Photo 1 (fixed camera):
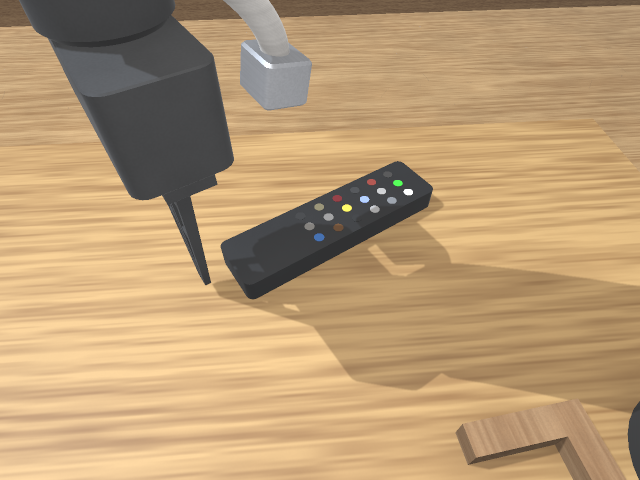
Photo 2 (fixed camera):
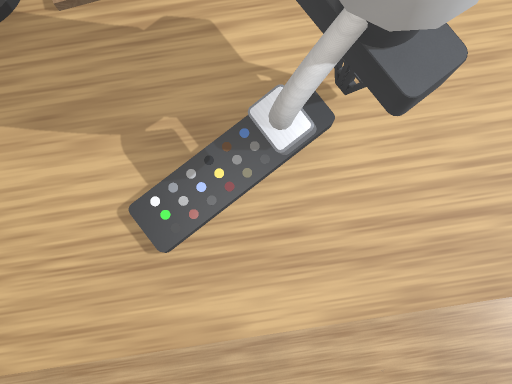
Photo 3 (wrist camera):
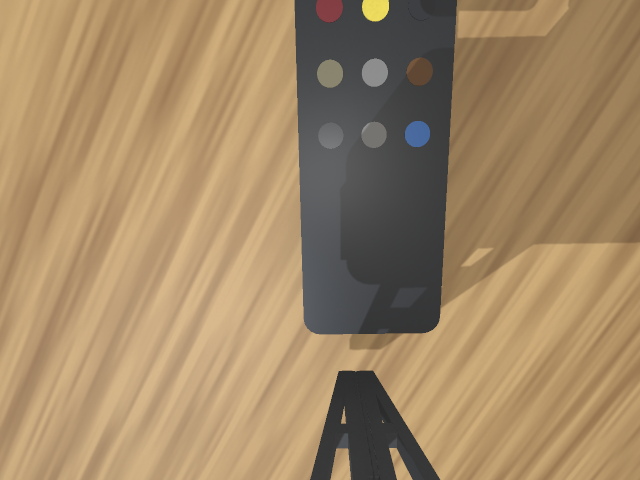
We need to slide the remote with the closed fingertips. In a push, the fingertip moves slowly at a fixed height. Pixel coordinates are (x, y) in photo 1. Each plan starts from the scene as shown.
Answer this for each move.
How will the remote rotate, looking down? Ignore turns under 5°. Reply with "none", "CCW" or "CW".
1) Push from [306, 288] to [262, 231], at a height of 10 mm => CW
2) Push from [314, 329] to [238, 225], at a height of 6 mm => CW
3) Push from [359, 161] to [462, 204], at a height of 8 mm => CW
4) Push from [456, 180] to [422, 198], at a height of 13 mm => none
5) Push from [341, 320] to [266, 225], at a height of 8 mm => CW
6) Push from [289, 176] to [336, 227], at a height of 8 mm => none
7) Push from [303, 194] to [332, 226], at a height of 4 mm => none
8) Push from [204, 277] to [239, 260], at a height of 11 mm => none
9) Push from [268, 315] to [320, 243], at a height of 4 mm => CW
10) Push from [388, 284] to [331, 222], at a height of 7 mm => none
